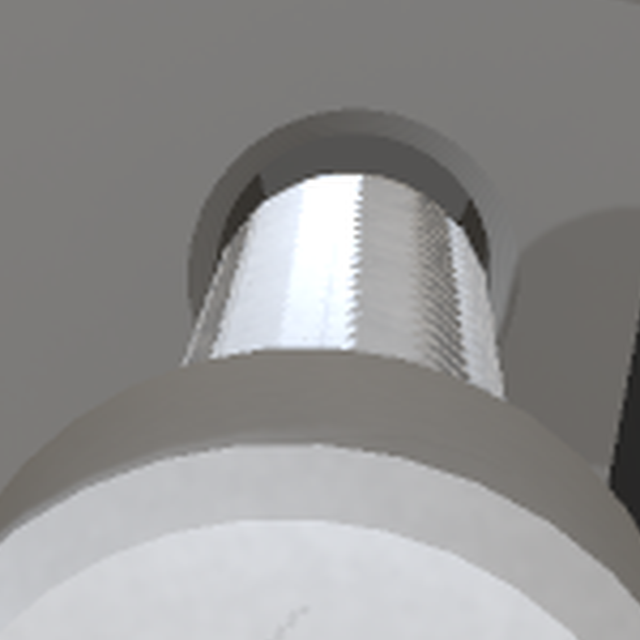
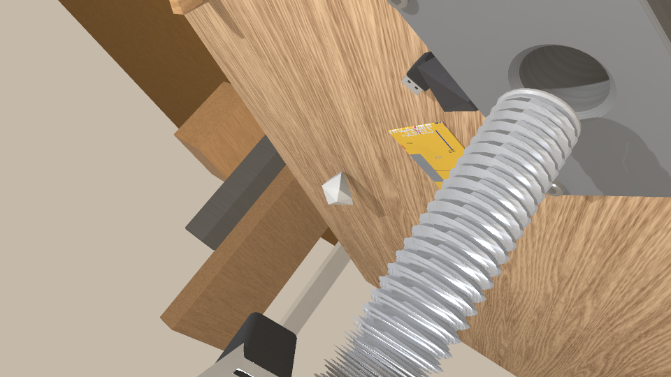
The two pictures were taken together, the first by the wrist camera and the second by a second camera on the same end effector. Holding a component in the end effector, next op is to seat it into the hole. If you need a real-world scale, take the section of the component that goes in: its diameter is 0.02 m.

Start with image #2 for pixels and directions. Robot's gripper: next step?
It's lined up and straight, so slide it straight in.
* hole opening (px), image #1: [352, 278]
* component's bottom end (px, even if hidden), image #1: [348, 307]
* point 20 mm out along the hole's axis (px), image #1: [344, 332]
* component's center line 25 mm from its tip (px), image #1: [339, 386]
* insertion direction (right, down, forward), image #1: [0.11, -0.36, 0.93]
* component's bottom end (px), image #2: [538, 117]
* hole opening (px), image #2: [558, 86]
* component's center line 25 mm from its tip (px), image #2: [486, 200]
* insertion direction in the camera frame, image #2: [0.58, -0.76, 0.27]
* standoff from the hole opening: 10.2 mm
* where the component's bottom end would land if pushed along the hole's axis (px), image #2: [557, 86]
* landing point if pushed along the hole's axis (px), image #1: [351, 281]
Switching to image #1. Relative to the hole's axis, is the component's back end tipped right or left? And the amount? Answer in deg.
0 deg
